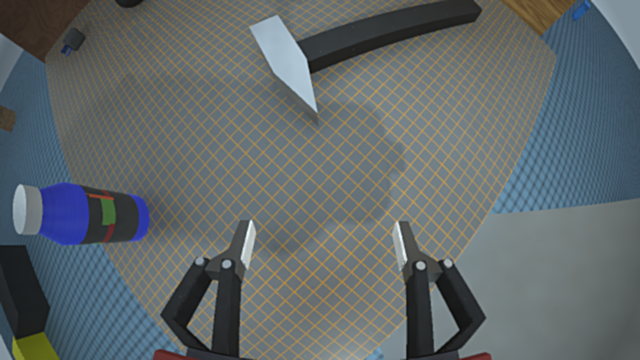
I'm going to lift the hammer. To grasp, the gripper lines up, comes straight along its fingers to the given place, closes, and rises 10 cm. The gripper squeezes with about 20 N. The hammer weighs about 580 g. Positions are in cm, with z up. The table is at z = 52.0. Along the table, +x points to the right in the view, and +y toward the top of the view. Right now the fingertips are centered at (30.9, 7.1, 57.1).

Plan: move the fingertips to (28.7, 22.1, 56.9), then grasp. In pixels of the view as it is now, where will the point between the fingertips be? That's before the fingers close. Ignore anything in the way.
(293, 19)

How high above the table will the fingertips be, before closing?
4.9 cm

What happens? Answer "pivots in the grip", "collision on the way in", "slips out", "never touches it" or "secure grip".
never touches it

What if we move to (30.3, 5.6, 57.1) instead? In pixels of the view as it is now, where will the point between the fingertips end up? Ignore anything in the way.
(312, 254)

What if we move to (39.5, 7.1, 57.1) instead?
(463, 222)

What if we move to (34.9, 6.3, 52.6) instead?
(377, 235)

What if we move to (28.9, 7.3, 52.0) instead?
(298, 222)

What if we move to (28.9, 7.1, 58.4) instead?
(284, 229)

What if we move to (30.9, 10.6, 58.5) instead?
(323, 160)
